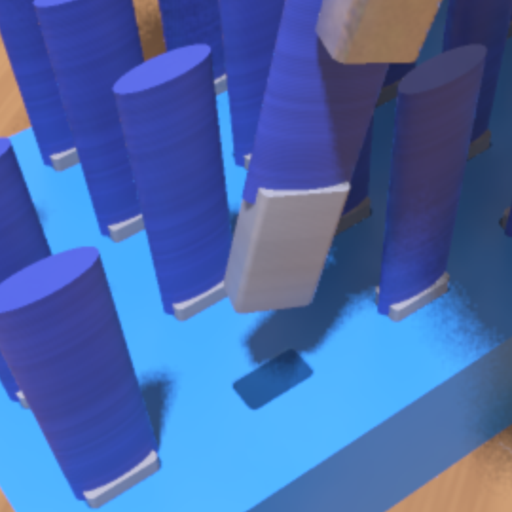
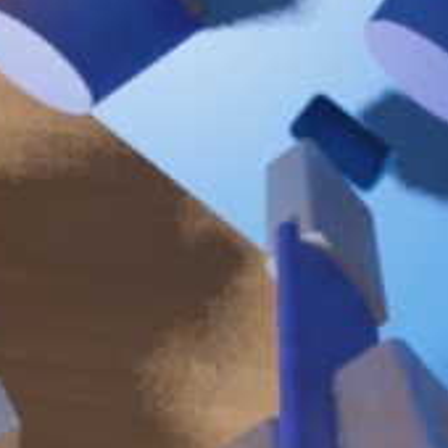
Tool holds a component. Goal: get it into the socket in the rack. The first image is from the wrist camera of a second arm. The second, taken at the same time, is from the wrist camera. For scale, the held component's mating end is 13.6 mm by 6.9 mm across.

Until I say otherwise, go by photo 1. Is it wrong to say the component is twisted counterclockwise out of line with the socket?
Yes

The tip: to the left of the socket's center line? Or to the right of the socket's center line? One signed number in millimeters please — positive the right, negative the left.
+0.1

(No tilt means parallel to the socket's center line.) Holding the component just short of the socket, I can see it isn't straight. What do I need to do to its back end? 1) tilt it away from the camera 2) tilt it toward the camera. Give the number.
2

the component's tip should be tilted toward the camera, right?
no

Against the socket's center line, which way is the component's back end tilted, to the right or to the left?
right

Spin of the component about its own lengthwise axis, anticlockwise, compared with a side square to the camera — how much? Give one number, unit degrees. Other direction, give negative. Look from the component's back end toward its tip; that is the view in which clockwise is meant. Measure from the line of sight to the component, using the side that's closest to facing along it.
+31.0
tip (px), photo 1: [267, 294]
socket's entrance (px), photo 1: [273, 377]
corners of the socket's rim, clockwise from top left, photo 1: [230, 383], [292, 345], [315, 372], [252, 411]
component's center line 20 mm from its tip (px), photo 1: [294, 199]
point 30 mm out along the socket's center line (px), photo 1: [265, 272]
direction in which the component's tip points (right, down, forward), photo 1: [-0.23, 0.60, 0.77]
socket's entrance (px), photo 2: [343, 143]
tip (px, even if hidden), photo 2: [319, 190]
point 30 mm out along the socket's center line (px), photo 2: [311, 202]
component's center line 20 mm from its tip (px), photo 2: [326, 273]
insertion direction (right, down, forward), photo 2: [0.18, -0.19, 0.97]
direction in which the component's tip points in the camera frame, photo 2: [0.00, -0.37, 0.93]
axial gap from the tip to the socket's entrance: 24.4 mm
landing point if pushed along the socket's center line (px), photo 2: [343, 143]
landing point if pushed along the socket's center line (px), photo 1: [273, 377]
